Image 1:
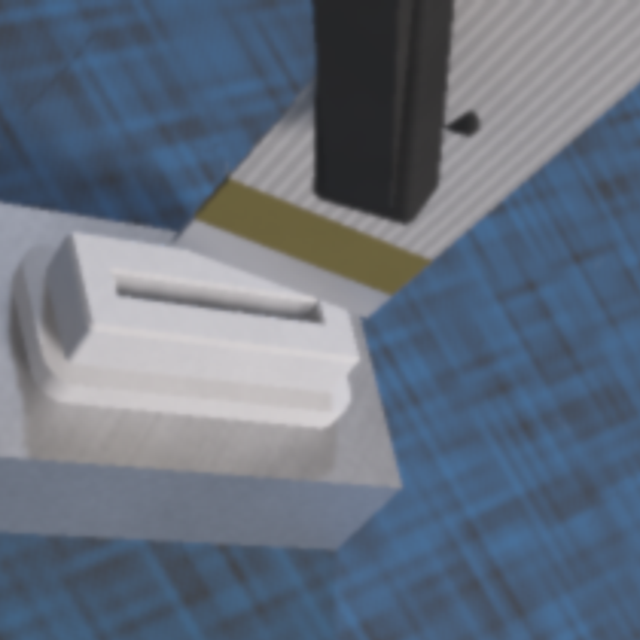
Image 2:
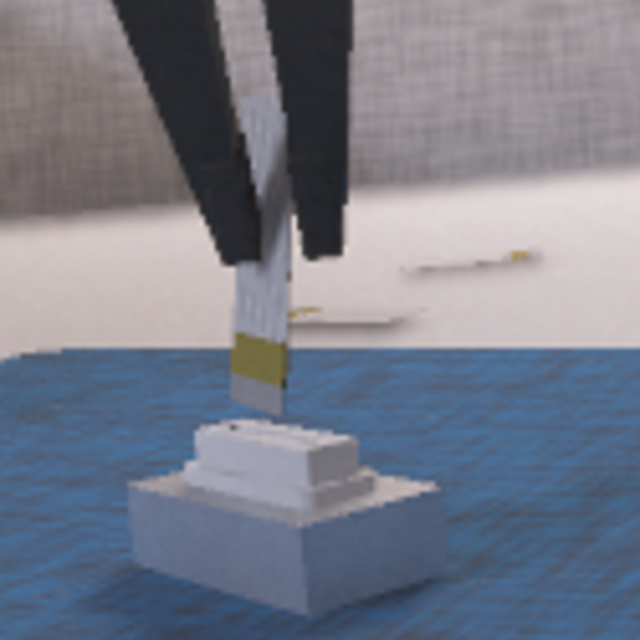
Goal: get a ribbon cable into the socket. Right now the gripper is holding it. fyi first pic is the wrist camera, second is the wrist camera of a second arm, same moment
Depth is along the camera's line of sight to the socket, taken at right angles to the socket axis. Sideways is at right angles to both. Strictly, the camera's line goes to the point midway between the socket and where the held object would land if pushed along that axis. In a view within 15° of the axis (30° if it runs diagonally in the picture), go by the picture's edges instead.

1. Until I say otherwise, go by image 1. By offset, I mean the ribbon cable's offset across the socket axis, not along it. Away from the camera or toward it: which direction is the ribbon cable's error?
Away from the camera.
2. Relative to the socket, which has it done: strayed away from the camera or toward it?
away
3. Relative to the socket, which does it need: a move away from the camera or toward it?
toward
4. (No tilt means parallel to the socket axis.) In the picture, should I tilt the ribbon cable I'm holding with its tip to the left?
No
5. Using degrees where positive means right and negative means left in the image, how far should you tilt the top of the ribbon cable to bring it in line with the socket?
-4.6°
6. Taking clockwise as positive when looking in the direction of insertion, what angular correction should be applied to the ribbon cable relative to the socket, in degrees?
-12.9°
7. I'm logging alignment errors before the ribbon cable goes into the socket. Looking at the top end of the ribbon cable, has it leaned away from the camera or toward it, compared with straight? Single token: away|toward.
toward
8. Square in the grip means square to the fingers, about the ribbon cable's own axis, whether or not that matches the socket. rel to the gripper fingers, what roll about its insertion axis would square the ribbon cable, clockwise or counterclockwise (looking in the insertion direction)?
clockwise
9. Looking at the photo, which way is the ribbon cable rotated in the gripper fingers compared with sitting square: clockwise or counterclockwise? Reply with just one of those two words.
counterclockwise
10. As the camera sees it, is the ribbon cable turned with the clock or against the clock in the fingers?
against
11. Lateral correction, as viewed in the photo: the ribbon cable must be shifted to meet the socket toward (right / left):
Left
